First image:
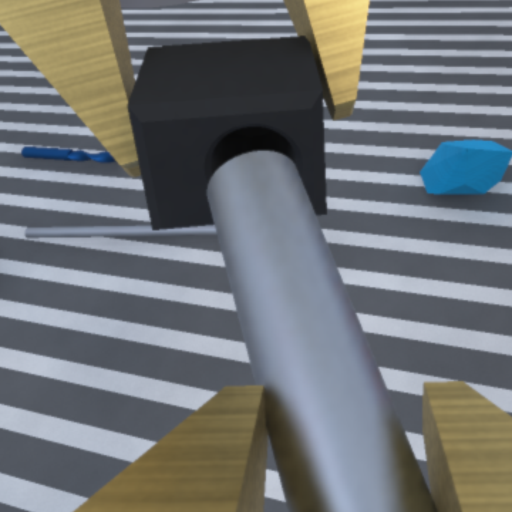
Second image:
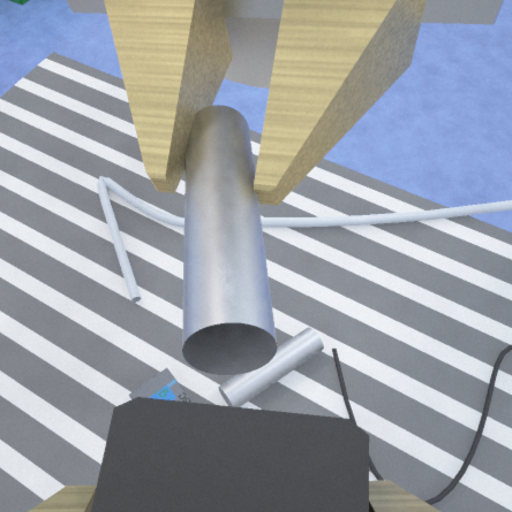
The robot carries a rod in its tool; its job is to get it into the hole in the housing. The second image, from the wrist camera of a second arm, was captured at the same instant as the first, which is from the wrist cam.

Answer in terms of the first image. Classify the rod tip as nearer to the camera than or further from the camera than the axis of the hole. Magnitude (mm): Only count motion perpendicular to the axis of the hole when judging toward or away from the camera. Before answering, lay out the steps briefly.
The first image: tip at [253, 185], hole at [253, 167]
The second image: tip at [229, 350], hole at [223, 420]
Let g be the gap along the axis, d the offset away from the first image's camera, and s the offset to the right in the first image
s ≈ -0.2 mm
In the first image it looks 2.9 mm out along the axis: 0.53 g + 0.85 d = 2.9
In the second image it looks 10.4 mm out along the axis: 0.98 g - 0.17 d - 0.04 s = 10.4
Solving: g = 10.1 mm, d = -2.9 mm
Answer: 2.9 mm nearer

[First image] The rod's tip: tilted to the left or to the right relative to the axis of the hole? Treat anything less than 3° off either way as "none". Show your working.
Tip at [253, 185]
30 mm back along its center line: [310, 357]
If it were straight, that would be at [257, 330]
The difference has a component of 53.8 px to the right
At about 8.42 px/mm, that's 53.8 / 8.42 = 6.4 mm
Its tail end leans asin(6.4 / 30) = 12° that way, so its tip points to the left
Answer: left

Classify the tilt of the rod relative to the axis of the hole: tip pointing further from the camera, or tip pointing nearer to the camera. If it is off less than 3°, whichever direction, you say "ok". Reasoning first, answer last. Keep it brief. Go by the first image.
Tip at [253, 185]
30 mm back along its center line: [310, 357]
If it were straight, that would be at [257, 330]
The difference has a component of 40.9 px further from the camera
At about 6.03 px/mm, that's 40.9 / 6.03 = 6.8 mm
Its tail end leans asin(6.8 / 30) = 13° that way, so its tip points nearer to the camera
Answer: nearer

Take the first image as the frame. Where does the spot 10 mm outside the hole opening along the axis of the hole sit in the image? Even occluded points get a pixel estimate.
[255, 200]

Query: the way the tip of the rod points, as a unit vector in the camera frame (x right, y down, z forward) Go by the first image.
[-0.30, -0.64, 0.70]

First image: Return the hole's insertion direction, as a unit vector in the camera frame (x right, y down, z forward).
[-0.10, -0.47, 0.87]

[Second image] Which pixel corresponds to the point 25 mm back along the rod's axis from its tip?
[223, 237]

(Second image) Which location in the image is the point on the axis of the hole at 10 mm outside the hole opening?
[232, 356]

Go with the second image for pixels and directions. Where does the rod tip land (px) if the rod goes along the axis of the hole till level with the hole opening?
[221, 416]

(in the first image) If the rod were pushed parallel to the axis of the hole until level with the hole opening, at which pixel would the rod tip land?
[252, 152]
